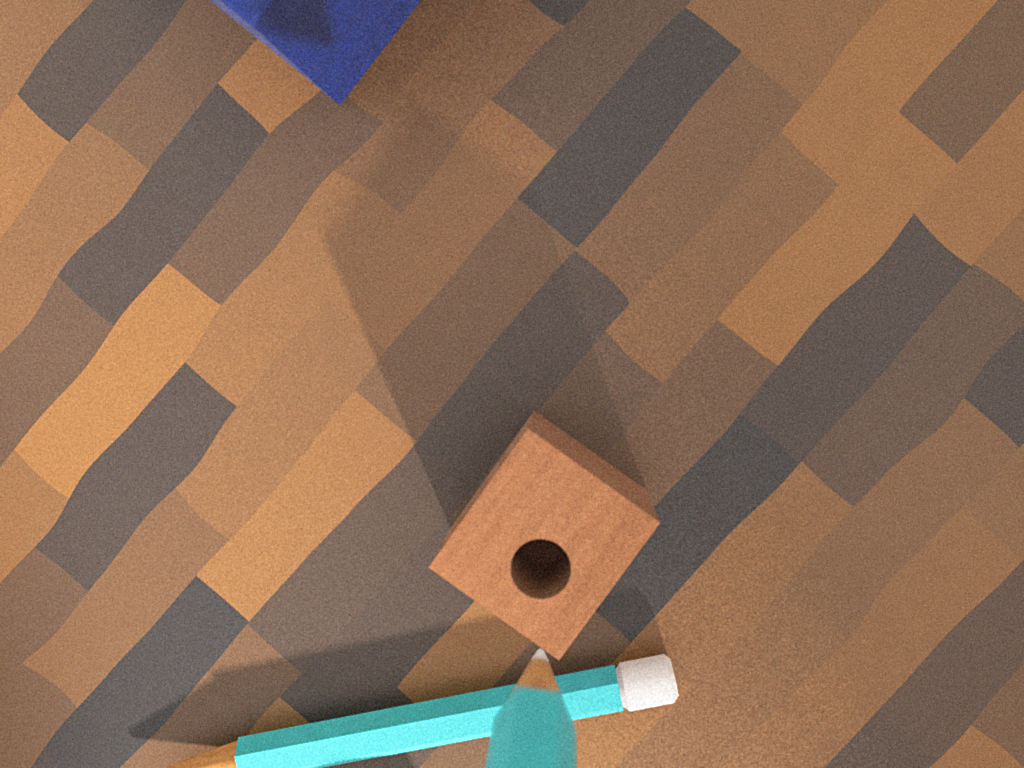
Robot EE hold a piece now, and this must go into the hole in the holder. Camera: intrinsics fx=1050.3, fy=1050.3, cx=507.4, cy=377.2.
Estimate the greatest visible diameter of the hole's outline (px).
61 px
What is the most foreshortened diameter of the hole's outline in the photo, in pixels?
60 px
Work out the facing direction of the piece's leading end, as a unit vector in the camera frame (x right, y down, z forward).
[0.06, -0.11, 0.99]
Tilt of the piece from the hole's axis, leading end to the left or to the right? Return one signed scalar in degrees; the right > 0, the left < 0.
0
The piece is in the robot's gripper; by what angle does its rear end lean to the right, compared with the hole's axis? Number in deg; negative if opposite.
0
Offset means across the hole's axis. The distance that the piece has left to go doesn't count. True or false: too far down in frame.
True
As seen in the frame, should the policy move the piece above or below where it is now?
Above
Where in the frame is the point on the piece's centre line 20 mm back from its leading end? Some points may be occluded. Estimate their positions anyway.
(534, 725)
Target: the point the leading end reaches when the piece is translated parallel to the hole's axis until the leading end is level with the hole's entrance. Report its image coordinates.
(546, 578)
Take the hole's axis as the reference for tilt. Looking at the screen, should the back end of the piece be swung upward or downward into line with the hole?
upward
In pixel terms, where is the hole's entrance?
(540, 569)
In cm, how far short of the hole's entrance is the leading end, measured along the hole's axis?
Hard to tell when looking along the axis: roughly 2.1 to 3.8 cm. A side view would settle it.
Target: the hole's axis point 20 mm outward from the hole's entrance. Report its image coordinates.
(536, 605)
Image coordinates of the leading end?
(540, 652)
